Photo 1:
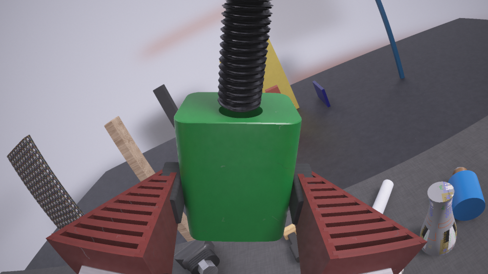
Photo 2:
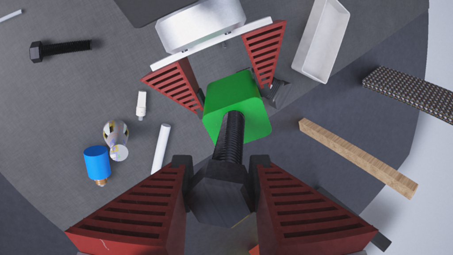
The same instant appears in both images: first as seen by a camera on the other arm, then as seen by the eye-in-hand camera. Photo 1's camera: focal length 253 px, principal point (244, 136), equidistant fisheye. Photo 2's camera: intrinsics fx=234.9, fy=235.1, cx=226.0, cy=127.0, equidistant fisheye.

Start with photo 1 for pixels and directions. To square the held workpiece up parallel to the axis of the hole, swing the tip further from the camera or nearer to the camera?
nearer
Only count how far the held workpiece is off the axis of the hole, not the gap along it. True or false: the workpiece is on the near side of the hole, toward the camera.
True
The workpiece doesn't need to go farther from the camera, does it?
Yes, it does.
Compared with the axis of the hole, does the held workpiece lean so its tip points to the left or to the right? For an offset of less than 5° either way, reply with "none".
none
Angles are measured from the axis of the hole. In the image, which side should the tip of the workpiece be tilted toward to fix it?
Right
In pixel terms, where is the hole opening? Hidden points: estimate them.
(240, 109)
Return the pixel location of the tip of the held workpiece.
(239, 101)
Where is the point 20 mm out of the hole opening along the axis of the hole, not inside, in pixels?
(241, 56)
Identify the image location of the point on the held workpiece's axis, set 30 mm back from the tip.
(246, 19)
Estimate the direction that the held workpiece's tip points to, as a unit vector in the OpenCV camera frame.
[-0.08, 0.80, 0.60]
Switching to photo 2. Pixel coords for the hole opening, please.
(233, 120)
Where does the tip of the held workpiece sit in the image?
(233, 120)
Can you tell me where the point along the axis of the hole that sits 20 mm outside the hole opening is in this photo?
(235, 136)
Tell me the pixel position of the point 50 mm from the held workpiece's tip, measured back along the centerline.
(227, 158)
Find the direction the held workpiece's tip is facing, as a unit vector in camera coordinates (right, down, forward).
[0.09, -0.41, 0.91]
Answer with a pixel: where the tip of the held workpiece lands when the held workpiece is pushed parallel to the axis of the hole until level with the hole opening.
(233, 117)
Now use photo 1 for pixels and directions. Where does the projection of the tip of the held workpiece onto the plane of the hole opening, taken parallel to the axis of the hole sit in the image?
(239, 111)
